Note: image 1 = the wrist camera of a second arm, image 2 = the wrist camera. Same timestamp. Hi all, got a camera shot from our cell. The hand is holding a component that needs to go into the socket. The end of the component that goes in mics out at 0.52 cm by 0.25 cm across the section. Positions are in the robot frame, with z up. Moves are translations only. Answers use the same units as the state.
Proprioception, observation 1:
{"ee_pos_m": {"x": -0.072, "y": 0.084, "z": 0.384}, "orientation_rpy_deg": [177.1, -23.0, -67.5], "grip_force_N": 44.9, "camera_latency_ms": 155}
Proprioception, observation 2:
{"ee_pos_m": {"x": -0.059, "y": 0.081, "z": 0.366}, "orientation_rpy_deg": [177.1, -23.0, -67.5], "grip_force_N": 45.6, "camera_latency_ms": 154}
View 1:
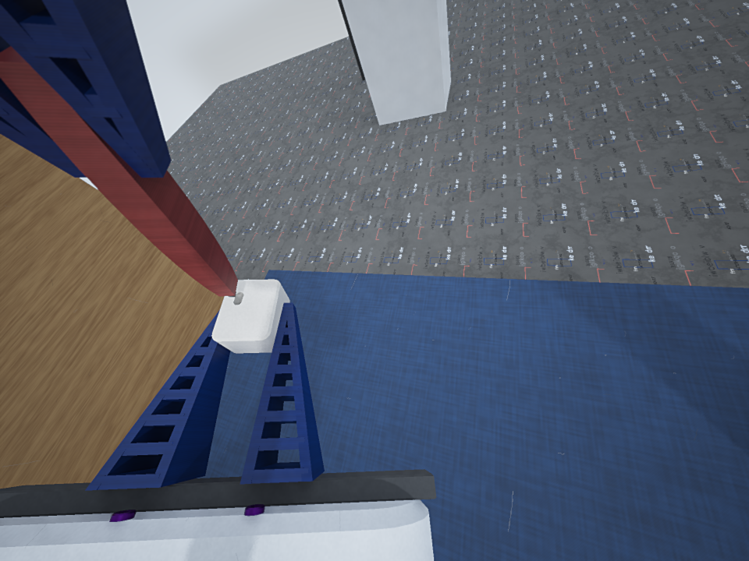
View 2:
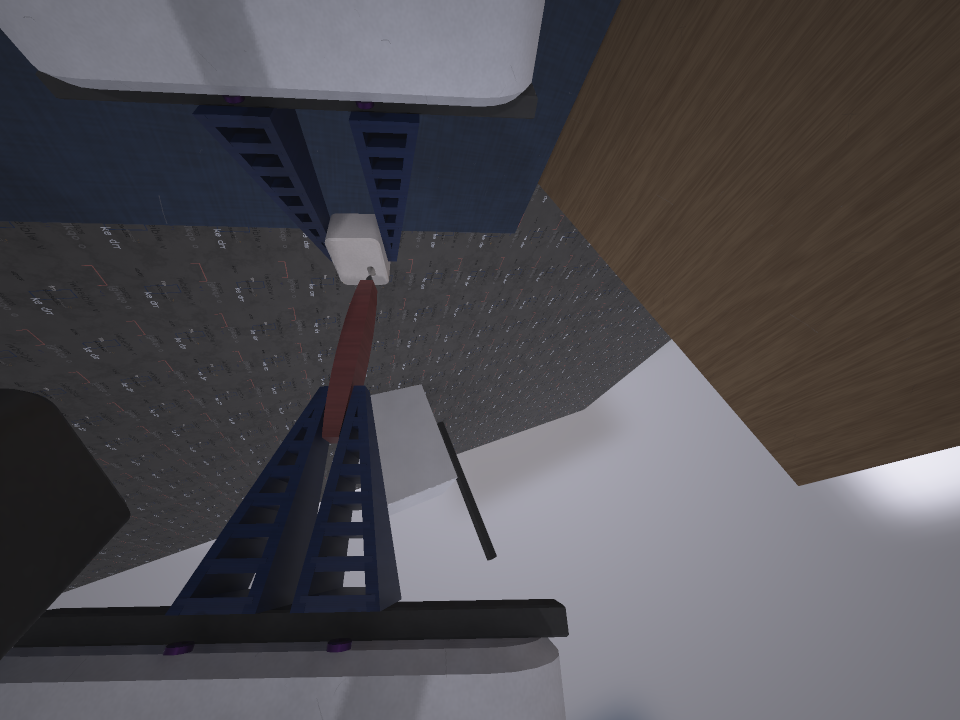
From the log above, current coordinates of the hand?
{"x": -0.059, "y": 0.081, "z": 0.366}
